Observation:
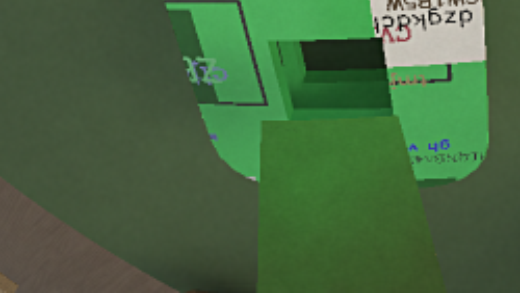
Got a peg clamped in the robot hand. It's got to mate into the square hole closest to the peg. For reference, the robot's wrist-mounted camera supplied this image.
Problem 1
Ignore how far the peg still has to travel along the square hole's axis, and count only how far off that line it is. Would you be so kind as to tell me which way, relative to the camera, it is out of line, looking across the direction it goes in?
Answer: Toward the camera
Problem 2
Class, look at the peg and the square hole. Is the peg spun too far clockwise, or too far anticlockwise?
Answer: clockwise
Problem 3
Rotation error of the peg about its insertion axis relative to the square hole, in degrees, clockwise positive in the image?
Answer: +10
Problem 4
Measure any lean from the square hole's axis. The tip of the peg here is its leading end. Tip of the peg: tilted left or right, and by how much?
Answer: Left by 13°
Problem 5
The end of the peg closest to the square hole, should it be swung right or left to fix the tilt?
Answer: It should be swung right.
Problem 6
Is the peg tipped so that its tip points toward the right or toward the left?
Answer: Its tip points toward the left.
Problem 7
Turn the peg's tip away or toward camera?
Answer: toward
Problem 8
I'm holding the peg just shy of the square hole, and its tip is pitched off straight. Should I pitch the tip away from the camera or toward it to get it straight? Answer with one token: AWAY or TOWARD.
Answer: TOWARD
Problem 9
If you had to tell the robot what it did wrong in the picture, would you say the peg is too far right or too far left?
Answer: I'd say it's too far right.
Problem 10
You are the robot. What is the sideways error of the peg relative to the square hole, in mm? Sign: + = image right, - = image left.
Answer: +4.0 mm
